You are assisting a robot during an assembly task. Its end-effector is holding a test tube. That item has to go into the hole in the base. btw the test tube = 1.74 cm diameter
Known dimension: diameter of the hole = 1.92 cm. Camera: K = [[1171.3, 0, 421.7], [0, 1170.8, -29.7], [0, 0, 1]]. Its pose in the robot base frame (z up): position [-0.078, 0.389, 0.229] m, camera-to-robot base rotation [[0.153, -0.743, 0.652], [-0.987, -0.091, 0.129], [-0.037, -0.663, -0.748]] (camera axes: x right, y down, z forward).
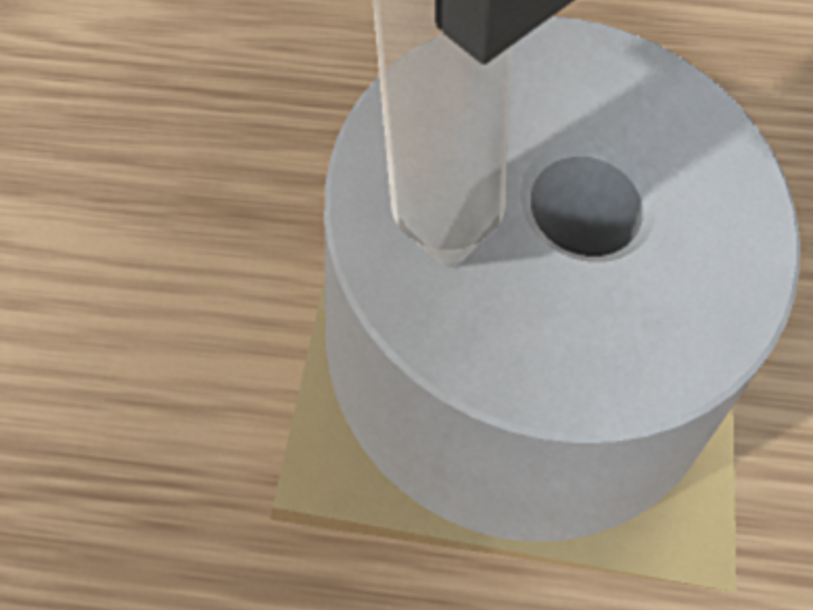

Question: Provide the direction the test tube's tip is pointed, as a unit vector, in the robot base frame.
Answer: [-0.06, 0.00, -1.00]
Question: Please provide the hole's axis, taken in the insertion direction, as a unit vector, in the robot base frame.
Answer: [0.00, 0.10, -1.00]
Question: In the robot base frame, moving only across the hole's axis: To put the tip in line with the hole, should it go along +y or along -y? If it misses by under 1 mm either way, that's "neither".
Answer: -y
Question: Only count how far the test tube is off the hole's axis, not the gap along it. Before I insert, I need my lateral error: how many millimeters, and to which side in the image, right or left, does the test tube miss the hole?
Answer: 20 mm, left
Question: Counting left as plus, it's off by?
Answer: 20 mm
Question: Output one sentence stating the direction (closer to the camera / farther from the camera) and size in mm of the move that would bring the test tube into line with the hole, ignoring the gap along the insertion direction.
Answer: Move it 17 mm farther from the camera.
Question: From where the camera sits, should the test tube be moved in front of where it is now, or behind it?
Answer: behind
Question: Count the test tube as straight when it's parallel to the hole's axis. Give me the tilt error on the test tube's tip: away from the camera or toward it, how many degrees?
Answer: Toward the camera, 3°
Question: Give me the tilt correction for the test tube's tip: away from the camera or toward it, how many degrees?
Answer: Away from the camera, 3°
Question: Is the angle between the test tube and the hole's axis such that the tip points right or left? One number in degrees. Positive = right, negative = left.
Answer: 6
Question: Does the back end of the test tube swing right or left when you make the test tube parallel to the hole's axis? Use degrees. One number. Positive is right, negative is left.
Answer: 6
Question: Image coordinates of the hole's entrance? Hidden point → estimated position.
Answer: (588, 199)
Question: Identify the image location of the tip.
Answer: (449, 255)
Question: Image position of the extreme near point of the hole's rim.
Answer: (578, 249)
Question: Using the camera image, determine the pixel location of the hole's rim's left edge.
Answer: (532, 184)
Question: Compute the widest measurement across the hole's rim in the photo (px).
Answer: 116
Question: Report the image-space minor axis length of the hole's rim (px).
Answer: 97
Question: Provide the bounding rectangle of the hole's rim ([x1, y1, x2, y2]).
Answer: [531, 150, 644, 251]
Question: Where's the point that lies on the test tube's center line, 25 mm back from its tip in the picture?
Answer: (447, 163)
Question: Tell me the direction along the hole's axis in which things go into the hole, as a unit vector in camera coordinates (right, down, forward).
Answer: [-0.06, 0.65, 0.76]
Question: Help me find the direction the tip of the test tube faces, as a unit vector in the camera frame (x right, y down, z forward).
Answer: [0.03, 0.71, 0.70]
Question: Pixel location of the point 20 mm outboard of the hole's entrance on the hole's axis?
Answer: (609, 134)
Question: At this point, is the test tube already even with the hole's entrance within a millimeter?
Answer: Yes
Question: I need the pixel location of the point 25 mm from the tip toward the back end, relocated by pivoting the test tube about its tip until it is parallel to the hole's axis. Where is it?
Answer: (462, 174)
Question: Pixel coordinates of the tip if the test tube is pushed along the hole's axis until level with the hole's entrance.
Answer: (449, 256)
